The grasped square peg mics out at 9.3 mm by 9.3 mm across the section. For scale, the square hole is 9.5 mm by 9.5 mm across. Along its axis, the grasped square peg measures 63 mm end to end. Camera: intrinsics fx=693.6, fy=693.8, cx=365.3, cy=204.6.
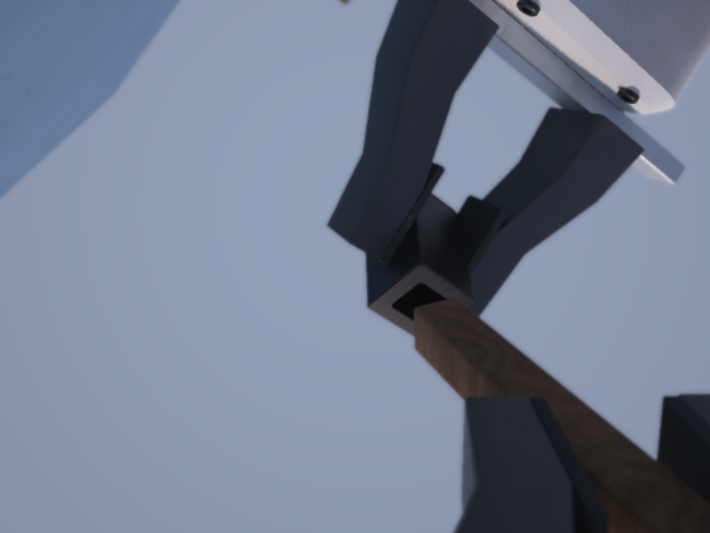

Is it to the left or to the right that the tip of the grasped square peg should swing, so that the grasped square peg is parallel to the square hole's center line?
Right

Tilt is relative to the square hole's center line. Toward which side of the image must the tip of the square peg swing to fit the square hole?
Right

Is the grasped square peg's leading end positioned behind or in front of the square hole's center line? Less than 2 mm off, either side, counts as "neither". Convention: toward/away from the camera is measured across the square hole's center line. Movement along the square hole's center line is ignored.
In front

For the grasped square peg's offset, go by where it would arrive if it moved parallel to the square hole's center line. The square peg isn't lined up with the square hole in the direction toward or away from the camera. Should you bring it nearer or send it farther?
Farther

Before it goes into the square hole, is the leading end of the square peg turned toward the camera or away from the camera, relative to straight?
away

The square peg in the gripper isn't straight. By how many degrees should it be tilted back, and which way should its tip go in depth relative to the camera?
15°, tip toward the camera

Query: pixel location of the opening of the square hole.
[421, 304]

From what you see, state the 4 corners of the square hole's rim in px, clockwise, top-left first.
[390, 306], [420, 282], [451, 302], [421, 325]

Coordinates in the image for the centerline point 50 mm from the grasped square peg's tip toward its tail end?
[622, 495]

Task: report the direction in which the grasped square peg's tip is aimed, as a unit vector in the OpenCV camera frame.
[-0.39, -0.29, 0.87]

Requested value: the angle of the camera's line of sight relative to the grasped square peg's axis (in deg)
40°

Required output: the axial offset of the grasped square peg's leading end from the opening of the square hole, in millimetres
16.3 mm

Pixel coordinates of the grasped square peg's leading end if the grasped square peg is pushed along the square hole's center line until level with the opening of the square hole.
[426, 265]
